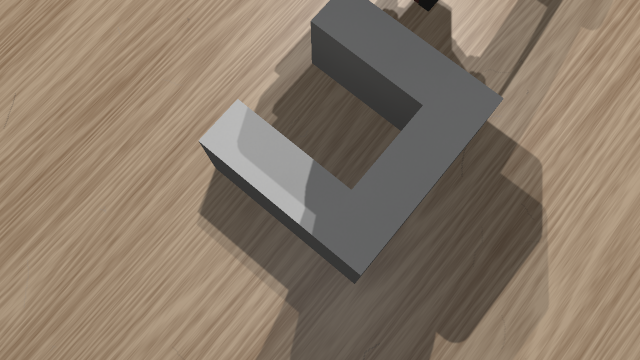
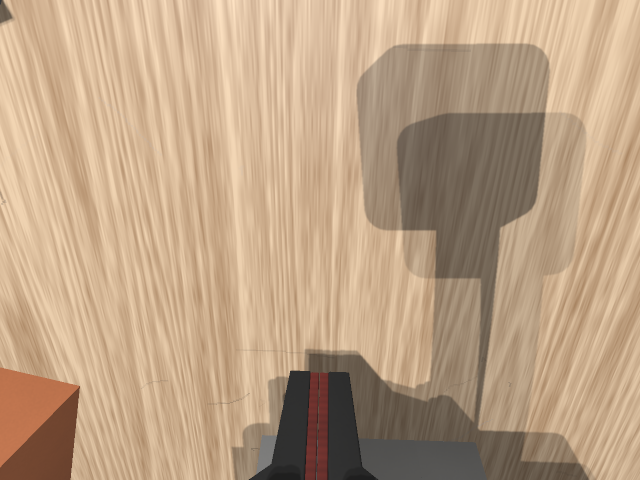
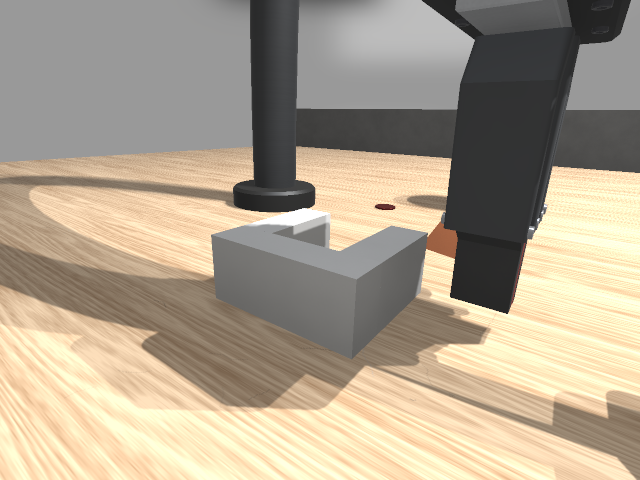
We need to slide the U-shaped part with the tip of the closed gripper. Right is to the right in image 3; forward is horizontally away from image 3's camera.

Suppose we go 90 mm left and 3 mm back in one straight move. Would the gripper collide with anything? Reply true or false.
true
